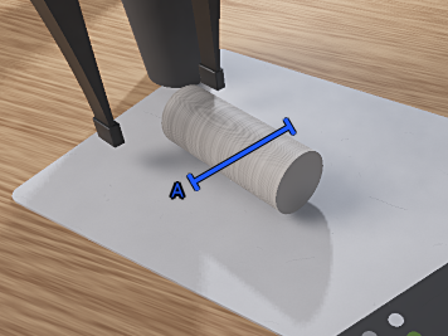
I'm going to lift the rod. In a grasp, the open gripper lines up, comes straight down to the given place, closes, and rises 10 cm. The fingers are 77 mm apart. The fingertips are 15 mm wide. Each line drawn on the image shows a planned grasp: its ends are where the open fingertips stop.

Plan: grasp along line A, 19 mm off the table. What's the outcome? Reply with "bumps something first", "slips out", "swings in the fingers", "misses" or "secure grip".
secure grip
